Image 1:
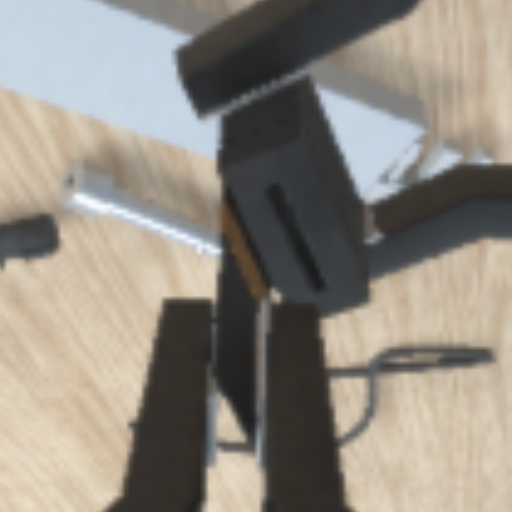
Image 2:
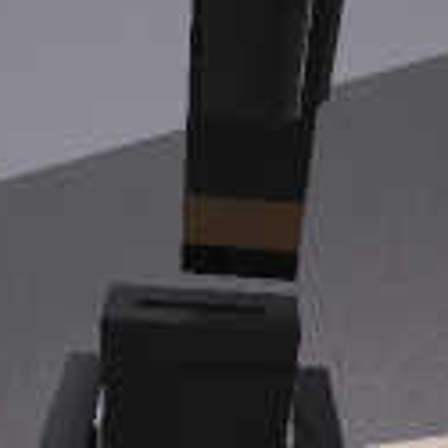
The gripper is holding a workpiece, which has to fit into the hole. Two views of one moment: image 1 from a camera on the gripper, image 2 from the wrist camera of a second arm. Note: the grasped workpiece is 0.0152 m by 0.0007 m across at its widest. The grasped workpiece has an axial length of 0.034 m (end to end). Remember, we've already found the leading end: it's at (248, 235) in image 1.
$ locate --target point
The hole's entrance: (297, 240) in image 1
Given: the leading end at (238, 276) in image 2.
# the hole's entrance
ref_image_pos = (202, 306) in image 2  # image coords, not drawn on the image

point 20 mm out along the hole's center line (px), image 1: (299, 345)
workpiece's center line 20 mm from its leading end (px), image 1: (245, 342)
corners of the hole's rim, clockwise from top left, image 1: (265, 188), (279, 183), (327, 288), (314, 292)
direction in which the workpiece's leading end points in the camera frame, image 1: [0.01, -0.74, 0.67]
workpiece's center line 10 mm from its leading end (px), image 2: (244, 199)
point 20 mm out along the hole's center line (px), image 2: (211, 143)
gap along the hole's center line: 2.4 mm
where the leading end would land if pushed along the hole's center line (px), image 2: (236, 293)
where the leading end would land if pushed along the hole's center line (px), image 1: (248, 224)
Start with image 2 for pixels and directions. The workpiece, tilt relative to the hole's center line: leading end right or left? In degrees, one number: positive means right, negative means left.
0
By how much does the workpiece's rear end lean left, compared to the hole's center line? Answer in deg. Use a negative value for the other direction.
0
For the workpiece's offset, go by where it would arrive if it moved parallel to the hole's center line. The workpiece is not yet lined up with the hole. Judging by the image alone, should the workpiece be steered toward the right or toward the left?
Toward the left
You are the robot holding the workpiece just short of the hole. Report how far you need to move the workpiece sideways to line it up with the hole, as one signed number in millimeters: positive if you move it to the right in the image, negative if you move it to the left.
-4.4 mm
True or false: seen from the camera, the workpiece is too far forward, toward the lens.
False
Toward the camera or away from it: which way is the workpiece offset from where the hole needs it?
Away
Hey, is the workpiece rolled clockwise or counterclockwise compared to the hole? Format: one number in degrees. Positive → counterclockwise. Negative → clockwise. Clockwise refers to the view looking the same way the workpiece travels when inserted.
-2
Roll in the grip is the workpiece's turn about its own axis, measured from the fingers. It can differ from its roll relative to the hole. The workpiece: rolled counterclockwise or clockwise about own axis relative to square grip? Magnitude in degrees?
23 degrees counterclockwise
